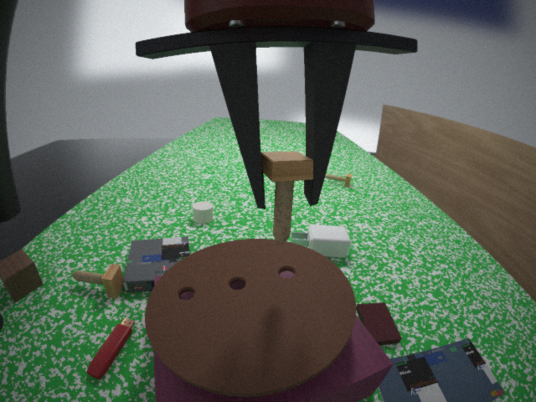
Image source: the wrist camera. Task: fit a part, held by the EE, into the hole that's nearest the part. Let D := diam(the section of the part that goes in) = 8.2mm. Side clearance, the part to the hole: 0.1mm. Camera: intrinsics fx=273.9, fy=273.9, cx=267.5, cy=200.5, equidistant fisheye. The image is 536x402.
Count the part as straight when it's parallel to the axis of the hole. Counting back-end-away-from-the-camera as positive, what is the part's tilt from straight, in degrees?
4 degrees
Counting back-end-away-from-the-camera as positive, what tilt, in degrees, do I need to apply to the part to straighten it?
-4 degrees
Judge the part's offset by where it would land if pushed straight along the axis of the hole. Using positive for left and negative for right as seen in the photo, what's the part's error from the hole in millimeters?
+2.9 mm
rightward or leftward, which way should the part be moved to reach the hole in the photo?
rightward
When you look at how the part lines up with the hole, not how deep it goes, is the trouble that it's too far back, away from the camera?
No
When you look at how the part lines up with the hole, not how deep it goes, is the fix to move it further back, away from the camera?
Yes
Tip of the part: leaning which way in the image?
Left
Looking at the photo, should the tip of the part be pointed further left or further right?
It should be pointed further right.
